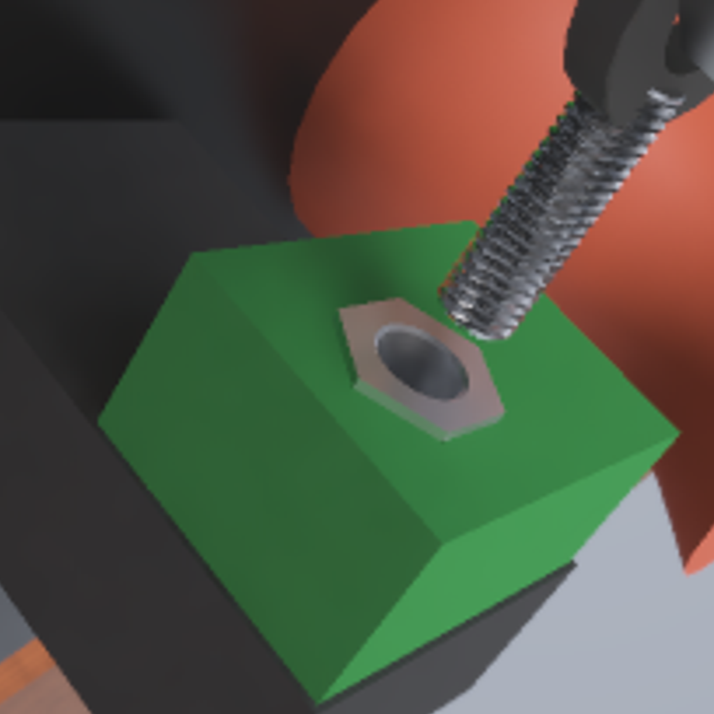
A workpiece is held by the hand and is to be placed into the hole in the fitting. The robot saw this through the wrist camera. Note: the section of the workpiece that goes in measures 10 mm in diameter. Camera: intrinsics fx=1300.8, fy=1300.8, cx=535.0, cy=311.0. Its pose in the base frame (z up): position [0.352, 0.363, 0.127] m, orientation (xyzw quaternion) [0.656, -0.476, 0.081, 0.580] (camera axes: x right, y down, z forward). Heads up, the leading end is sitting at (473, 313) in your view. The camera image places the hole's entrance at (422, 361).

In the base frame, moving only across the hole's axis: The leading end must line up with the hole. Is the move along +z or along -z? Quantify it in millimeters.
+z, 0.1 mm

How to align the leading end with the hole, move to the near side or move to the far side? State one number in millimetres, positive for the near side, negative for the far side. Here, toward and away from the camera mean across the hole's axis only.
3.8

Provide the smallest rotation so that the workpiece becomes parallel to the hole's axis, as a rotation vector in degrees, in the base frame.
[0, 0, 0]

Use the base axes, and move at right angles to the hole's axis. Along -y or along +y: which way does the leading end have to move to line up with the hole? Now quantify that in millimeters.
+y, 4.1 mm

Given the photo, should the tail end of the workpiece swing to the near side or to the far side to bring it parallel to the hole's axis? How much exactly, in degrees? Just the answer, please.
0 degrees
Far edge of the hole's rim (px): (437, 341)
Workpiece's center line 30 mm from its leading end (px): (624, 101)
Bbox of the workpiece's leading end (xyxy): [436, 284, 510, 343]
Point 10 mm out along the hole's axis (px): (468, 296)
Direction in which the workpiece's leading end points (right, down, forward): [-0.53, 0.72, 0.45]
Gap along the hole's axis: 6.7 mm
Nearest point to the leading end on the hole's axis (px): (453, 318)
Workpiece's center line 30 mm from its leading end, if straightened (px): (624, 101)
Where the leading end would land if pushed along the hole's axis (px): (443, 355)
